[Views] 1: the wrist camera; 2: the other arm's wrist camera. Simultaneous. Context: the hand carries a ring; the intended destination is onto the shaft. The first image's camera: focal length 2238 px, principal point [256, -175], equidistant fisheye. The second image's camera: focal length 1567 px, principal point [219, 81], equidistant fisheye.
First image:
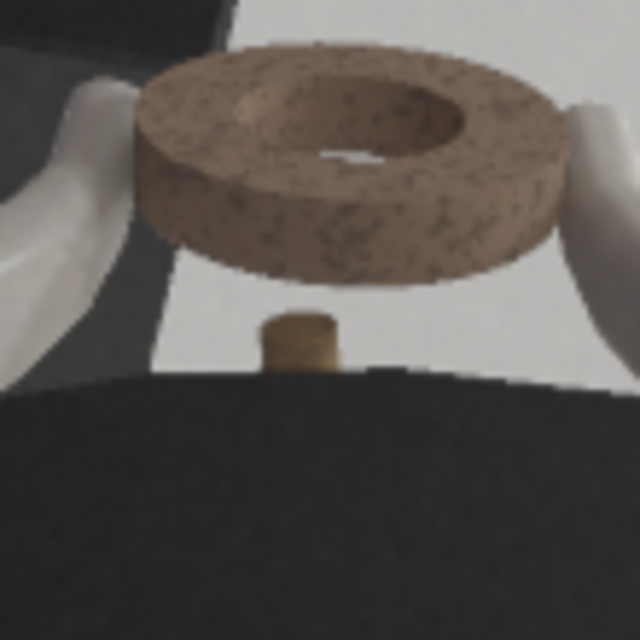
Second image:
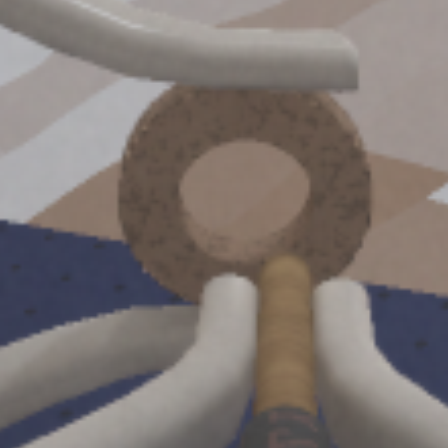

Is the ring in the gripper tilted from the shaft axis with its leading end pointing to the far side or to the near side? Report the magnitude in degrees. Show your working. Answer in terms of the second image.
Leading end at [245, 203]
10 mm back along its center line: [244, 170]
If it were straight, that would be at [247, 180]
The difference has a component of 9.7 px to the near side
At about 7.06 px/mm, that's 9.7 / 7.06 = 1.4 mm
Its back end leans asin(1.4 / 10) = 8° that way, so its leading end points to the far side
Answer: 8 degrees to the far side

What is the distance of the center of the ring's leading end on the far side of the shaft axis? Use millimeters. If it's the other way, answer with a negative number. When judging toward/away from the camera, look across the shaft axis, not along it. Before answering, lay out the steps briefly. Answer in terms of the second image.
The second image: leading end at [245, 203], shaft at [285, 277]
The first image: leading end at [346, 196], shaft at [297, 326]
Let g be the gap along the axis, d the offset away from the second image's camera, and s the offset to the right in the second image
s ≈ -5.3 mm
In the second image it looks 9.7 mm out along the axis: 0.35 g - 0.93 d - 0.04 s = 9.7
In the first image it looks 9.6 mm out along the axis: 0.92 g + 0.03 d + 0.4 s = 9.6
Solving: g = 12.9 mm, d = -5.3 mm
Answer: -5.3

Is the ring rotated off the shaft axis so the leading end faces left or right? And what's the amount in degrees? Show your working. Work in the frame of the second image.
Leading end at [245, 203]
10 mm back along its center line: [244, 170]
If it were straight, that would be at [247, 180]
The difference has a component of 3.4 px left
At about 7.39 px/mm, that's 3.4 / 7.39 = 0.5 mm
Its back end leans asin(0.5 / 10) = 3° that way, so its leading end points right
Answer: 3 degrees right
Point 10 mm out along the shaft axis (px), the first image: [286, 213]
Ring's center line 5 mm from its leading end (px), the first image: [350, 137]
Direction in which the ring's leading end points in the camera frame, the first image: [-0.04, 0.97, 0.24]
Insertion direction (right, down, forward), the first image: [0.10, 0.98, 0.19]
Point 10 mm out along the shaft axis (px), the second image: [284, 250]
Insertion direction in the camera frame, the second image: [-0.04, 0.23, -0.97]
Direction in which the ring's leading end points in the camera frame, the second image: [0.00, 0.37, -0.93]
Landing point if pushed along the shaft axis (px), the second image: [243, 236]
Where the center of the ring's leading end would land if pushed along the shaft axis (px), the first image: [360, 348]
